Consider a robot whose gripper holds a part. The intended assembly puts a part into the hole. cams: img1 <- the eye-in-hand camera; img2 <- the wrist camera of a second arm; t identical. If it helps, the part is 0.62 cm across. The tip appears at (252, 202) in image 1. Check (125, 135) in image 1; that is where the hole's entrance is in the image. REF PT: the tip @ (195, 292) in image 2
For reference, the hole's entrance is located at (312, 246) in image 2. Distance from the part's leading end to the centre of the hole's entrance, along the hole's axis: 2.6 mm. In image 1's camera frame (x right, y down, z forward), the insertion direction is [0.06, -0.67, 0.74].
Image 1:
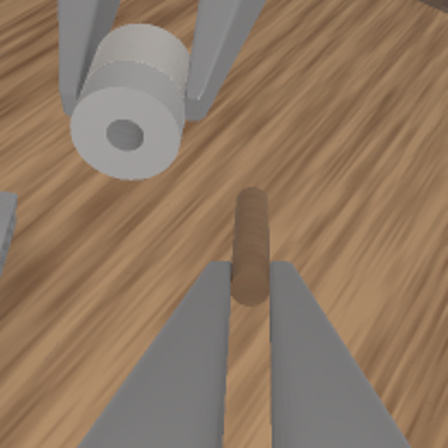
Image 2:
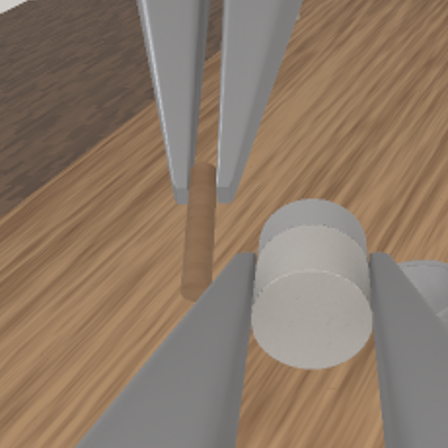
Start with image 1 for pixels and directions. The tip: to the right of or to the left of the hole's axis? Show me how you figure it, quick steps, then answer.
Tip at (252, 202), hole at (125, 135)
Gap along the axis ≈ 2.6 mm
Pushed straight in, it lands at (253, 194)
Its miss has a component of 136.5 px right
Scale that way ≈ 5.38 px/mm
Offset = 136.5 / 5.38 = 25.4 mm
Answer: right

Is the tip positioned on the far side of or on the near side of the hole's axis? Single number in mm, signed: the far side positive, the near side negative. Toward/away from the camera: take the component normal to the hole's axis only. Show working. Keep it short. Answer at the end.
Image 1: tip at (252, 202), hole at (125, 135)
Image 2: tip at (195, 292), hole at (312, 246)
Let g be the gap along the axis, d the offset away from image 1's camera, and s the offset to the right in image 1
s ≈ 25.4 mm
In image 1 it looks 5.0 mm out along the axis: 0.58 g + 0.81 d - 0.1 s = 5.0
In image 2 it looks -9.5 mm out along the axis: 0.52 g - 0.84 d - 0.18 s = -9.5
Solving: g = 2.6 mm, d = 7.5 mm
Answer: 7.5

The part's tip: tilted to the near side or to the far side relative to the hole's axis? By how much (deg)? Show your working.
Tip at (252, 202)
30 mm back along its center line: (250, 272)
If it were straight, that would be at (241, 314)
The difference has a component of 37.7 px to the near side
At about 4.51 px/mm, that's 37.7 / 4.51 = 8.4 mm
Its back end leans asin(8.4 / 30) = 16° that way, so its tip points to the far side
Answer: 16 degrees to the far side
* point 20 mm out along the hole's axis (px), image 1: (105, 202)
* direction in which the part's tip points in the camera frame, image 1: [0.00, -0.44, 0.90]
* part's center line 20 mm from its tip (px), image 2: (200, 220)
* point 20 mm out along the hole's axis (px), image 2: (313, 196)
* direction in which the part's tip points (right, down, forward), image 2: [0.03, 0.74, -0.67]
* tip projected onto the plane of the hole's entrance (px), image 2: (194, 299)

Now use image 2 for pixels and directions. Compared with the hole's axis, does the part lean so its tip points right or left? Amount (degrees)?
5 degrees right
